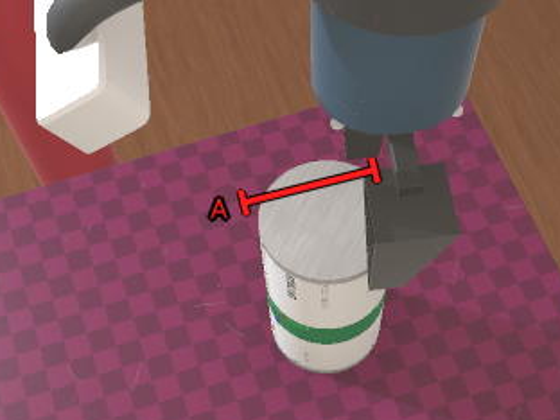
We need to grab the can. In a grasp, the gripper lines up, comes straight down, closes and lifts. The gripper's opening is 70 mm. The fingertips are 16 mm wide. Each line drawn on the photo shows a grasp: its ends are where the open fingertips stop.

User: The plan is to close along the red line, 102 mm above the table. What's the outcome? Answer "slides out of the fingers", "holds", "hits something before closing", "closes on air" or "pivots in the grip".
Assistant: slides out of the fingers
